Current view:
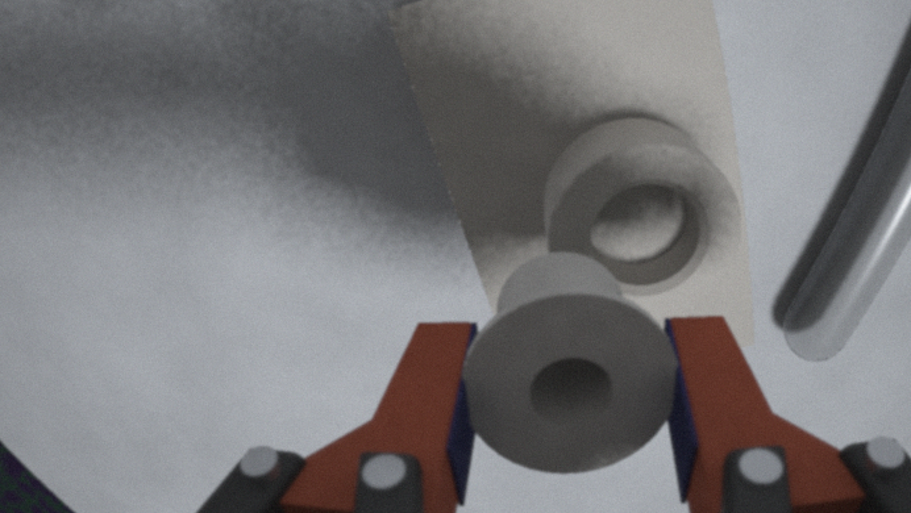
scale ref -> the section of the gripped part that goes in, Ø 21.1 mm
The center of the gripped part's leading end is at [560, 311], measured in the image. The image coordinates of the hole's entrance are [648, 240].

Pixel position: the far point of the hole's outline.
[658, 287]
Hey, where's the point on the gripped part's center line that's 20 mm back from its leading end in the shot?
[569, 378]
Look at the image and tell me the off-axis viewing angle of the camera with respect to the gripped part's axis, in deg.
27°
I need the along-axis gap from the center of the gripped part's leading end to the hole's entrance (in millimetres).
17.2 mm
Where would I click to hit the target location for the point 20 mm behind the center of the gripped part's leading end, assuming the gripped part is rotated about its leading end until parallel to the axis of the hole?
[570, 391]
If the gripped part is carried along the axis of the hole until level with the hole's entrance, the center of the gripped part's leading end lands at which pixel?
[554, 262]
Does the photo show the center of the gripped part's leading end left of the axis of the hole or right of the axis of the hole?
Left
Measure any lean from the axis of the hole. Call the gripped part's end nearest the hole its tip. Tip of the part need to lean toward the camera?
Yes
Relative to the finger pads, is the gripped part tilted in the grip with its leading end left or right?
Left
